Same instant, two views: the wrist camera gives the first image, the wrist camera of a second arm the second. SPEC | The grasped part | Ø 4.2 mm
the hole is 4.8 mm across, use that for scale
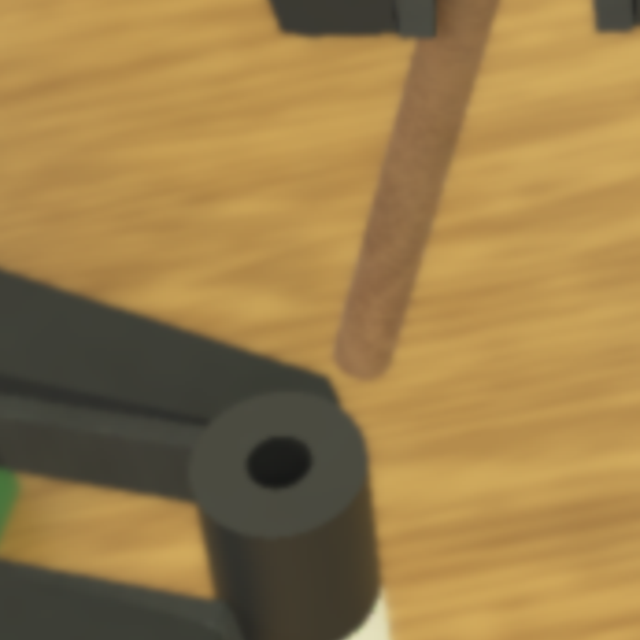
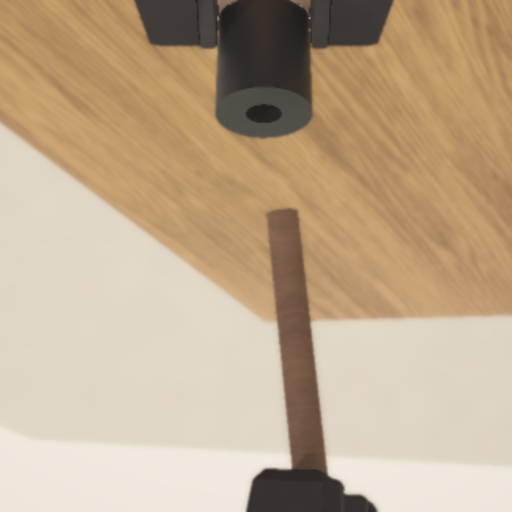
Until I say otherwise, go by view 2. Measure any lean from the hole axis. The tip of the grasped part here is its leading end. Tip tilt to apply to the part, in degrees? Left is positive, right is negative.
-5.5°
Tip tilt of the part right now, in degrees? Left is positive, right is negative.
+5.5°
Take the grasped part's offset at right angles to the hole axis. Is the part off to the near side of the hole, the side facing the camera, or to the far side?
far
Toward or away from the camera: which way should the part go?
Toward the camera
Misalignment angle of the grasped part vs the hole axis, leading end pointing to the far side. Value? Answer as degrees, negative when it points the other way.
-13.8
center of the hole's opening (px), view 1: [279, 462]
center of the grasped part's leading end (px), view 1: [362, 356]
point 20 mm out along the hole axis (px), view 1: [249, 270]
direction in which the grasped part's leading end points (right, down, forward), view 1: [-0.22, 0.76, 0.61]
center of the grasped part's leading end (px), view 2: [282, 211]
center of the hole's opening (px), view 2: [263, 113]
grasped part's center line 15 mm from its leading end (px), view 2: [295, 332]
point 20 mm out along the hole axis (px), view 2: [263, 259]
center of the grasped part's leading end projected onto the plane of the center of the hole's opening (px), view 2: [281, 137]
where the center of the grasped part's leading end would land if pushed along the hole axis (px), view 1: [373, 458]
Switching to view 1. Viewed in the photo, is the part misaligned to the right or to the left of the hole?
Right
